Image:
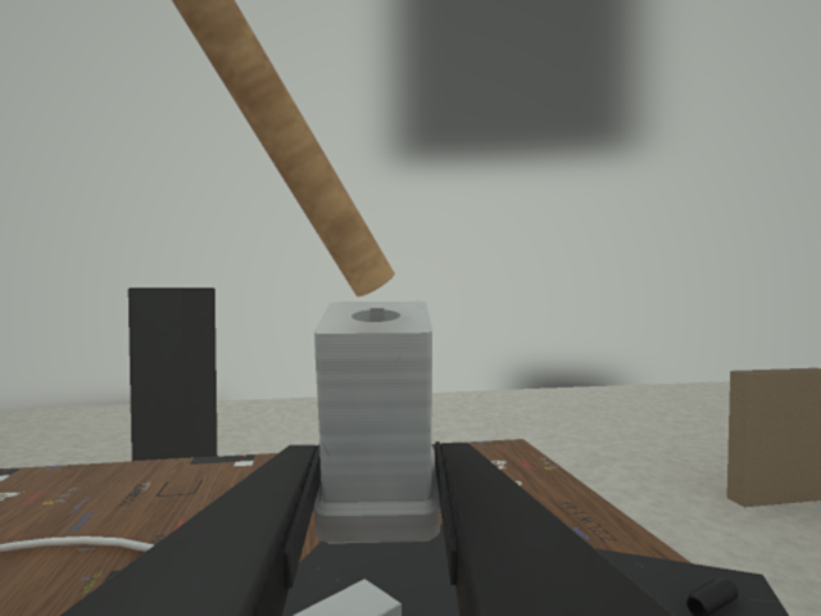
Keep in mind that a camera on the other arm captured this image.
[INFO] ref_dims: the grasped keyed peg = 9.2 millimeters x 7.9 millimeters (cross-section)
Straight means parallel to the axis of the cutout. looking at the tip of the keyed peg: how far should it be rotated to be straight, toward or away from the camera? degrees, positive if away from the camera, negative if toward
-4°
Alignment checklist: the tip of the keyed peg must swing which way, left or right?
left
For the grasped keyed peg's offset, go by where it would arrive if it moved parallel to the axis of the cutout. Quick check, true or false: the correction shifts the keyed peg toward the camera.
True
